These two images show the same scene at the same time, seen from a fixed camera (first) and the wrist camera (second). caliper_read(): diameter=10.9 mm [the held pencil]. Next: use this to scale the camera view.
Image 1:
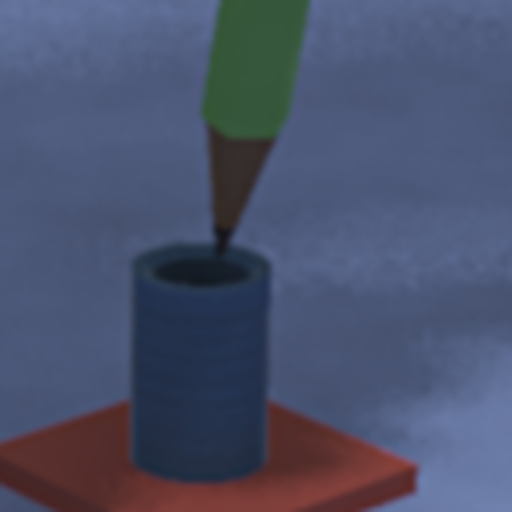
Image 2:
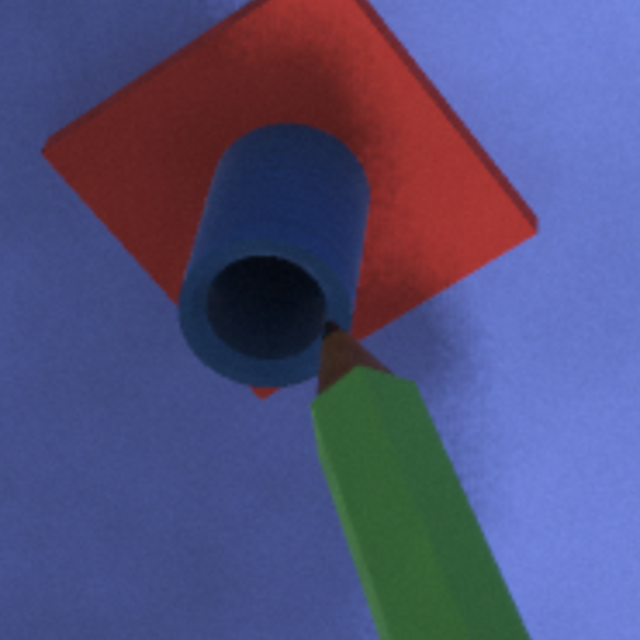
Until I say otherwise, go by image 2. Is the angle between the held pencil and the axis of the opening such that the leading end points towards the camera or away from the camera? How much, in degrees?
Away, 8°
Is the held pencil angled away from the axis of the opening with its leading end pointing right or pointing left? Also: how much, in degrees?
Left, 13°
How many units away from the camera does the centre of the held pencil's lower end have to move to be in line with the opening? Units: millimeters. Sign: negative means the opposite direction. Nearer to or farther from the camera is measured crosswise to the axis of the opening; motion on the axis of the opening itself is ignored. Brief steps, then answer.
Image 2: leading end at [329, 324], opening at [264, 314]
Image 1: leading end at [219, 255], opening at [201, 265]
Let g be the gap along the axis, d the offset away from image 2's camera, and s the offset to the right in image 2
s ≈ 6.4 mm
In image 2 it looks -0.3 mm out along the axis: 0.52 g + 0.85 d - 0.02 s = -0.3
In image 1 it looks 1.4 mm out along the axis: 0.93 g + 0.02 d - 0.36 s = 1.4
Solving: g = 4.0 mm, d = -2.7 mm
=> 2.7
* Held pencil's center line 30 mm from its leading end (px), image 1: [257, 44]
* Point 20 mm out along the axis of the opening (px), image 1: [203, 112]
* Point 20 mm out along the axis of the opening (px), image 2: [240, 427]
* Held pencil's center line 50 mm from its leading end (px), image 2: [437, 600]
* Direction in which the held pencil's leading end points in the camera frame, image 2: [-0.24, -0.38, 0.89]
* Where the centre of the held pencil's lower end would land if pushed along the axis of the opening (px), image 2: [332, 303]
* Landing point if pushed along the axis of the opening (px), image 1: [219, 285]
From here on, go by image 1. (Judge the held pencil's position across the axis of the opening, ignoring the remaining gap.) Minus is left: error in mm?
2.2 mm
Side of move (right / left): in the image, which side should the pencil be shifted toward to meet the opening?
Left
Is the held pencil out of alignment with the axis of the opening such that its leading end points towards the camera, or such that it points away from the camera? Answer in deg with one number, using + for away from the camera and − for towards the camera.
14
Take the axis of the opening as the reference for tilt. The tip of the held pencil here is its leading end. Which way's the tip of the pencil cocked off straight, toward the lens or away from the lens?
Away
